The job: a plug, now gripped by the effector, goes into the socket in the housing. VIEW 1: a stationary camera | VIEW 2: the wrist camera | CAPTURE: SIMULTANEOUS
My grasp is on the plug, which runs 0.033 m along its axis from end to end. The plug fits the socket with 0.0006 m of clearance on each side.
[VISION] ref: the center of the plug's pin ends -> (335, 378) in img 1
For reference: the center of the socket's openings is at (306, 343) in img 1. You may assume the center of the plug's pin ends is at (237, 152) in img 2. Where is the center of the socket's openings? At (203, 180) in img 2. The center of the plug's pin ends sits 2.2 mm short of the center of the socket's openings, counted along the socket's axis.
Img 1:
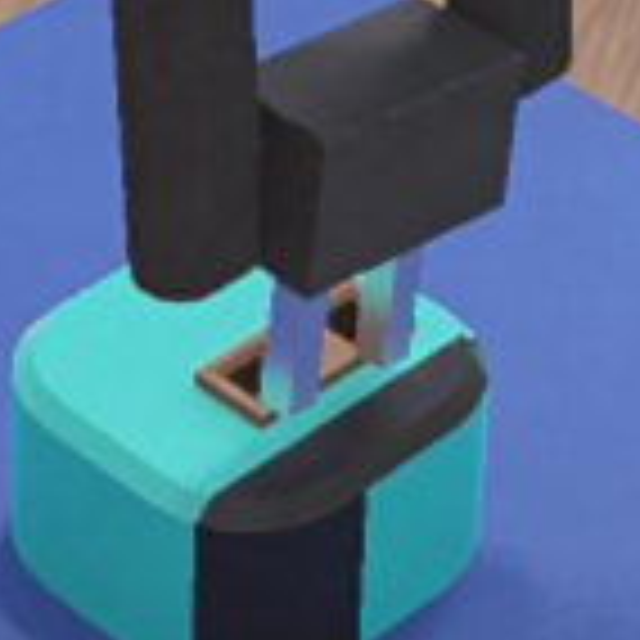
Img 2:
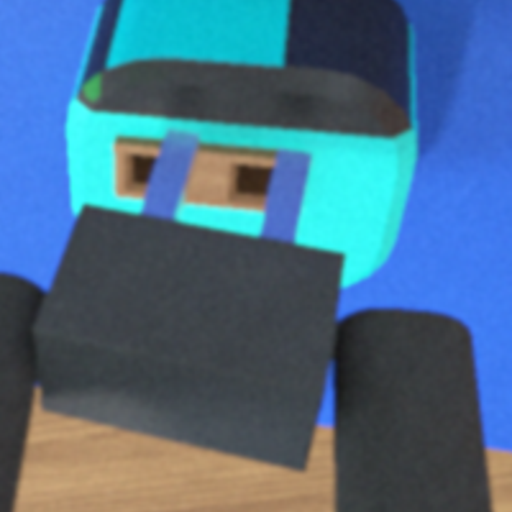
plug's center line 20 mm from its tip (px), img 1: (357, 189)
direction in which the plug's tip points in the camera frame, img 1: [-0.07, 0.92, 0.38]
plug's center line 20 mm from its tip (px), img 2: (200, 293)
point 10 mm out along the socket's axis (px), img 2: (193, 245)
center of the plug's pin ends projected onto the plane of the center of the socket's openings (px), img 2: (239, 138)
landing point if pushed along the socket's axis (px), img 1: (334, 397)
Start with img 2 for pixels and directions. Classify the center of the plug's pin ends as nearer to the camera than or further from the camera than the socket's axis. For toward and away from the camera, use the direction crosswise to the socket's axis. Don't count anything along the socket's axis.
nearer
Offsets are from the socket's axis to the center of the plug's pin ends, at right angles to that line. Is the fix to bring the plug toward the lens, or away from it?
Away from the lens, 7.1 mm.
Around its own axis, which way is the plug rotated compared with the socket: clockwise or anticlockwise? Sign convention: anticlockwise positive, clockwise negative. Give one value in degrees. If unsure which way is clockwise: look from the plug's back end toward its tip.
-1.4
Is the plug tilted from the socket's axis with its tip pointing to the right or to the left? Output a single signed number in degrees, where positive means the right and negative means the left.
5.2
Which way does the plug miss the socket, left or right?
right
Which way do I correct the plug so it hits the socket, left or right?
left
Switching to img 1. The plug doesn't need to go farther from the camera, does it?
Yes, it does.
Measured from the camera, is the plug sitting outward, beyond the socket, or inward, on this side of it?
Inward
